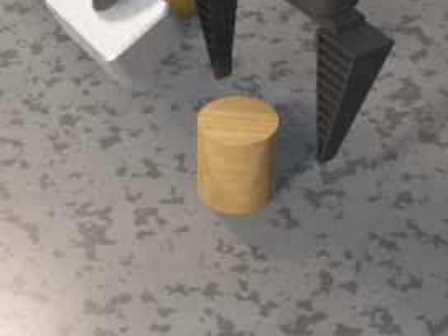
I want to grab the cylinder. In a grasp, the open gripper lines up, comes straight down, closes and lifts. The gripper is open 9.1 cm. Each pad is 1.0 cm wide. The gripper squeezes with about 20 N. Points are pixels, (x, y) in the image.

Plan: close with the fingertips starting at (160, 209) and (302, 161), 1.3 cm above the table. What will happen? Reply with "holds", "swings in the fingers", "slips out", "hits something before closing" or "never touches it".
holds
